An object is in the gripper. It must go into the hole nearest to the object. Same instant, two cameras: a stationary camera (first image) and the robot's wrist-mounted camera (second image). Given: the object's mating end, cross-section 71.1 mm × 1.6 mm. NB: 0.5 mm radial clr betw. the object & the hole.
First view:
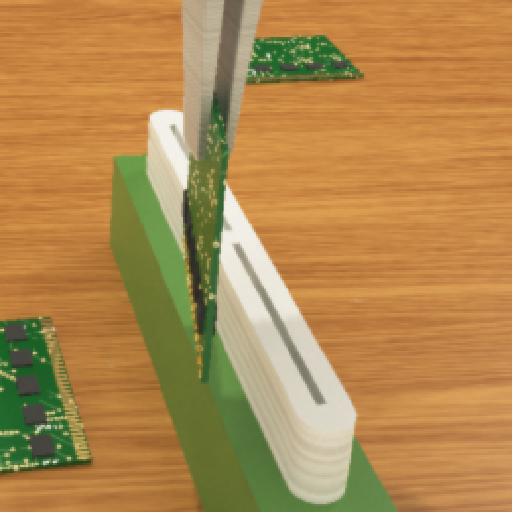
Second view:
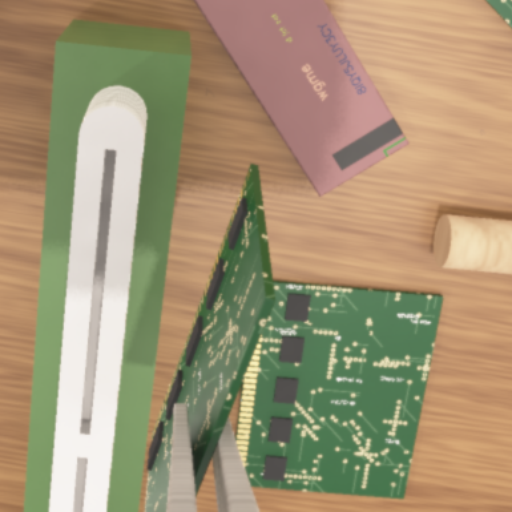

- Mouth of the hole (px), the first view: x=274, y=315
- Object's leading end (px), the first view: x=193, y=303
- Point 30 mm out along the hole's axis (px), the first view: x=286, y=214
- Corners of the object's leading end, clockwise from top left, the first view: x=182, y=242, x=188, y=242, x=207, y=380, x=200, y=379
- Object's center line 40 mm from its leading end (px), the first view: x=206, y=154
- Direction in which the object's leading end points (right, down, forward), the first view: [-0.05, 0.93, 0.36]
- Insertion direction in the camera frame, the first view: [-0.04, 0.90, 0.44]
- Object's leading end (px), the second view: x=201, y=308
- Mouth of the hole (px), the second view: x=97, y=299
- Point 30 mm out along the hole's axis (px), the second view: x=84, y=364
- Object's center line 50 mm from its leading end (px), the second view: x=198, y=457
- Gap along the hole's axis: 9 mm
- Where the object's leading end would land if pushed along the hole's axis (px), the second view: x=200, y=291
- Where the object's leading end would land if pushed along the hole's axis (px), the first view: x=191, y=332

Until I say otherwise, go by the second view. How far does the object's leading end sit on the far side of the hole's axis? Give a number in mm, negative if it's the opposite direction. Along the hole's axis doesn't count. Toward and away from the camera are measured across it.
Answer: -4

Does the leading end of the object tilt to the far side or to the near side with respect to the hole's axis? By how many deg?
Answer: Near side, 5°

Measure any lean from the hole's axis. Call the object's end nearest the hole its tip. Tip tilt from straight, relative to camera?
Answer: 5° toward the camera.

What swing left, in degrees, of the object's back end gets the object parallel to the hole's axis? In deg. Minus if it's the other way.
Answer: -2

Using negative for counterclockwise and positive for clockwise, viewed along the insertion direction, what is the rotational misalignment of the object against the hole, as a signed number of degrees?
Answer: +11°

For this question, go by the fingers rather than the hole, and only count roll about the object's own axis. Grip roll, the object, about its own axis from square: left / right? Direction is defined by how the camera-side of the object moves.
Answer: Right
